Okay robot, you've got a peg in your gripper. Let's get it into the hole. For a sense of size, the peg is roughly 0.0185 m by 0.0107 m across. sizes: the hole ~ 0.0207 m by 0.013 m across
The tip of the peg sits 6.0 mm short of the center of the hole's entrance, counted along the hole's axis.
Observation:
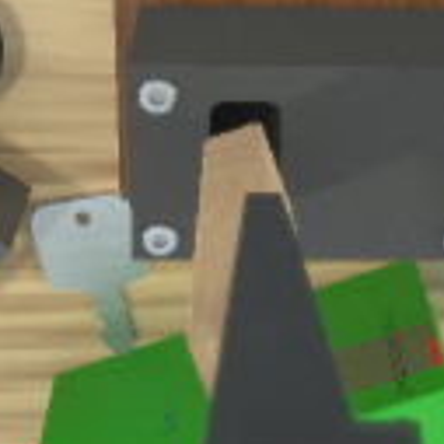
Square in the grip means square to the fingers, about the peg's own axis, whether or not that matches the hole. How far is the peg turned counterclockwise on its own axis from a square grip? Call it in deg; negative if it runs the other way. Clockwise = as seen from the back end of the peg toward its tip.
20
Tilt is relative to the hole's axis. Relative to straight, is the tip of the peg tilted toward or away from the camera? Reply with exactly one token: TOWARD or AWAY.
AWAY
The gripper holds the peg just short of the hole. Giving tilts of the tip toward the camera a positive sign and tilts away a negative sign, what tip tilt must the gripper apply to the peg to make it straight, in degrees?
+13°
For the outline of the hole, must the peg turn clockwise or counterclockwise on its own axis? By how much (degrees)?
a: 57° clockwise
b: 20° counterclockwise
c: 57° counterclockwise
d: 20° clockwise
d
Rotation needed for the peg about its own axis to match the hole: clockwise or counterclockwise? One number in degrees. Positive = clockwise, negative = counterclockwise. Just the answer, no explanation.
20
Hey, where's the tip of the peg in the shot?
(248, 179)
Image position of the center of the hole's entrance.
(245, 153)
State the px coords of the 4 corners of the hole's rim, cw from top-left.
(209, 101), (282, 102), (278, 202), (209, 202)
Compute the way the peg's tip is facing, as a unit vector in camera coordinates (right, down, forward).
[-0.05, -0.16, 0.99]
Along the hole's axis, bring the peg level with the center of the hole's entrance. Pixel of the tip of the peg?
(247, 162)
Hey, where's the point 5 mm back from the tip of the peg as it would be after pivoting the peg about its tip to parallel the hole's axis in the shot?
(249, 193)
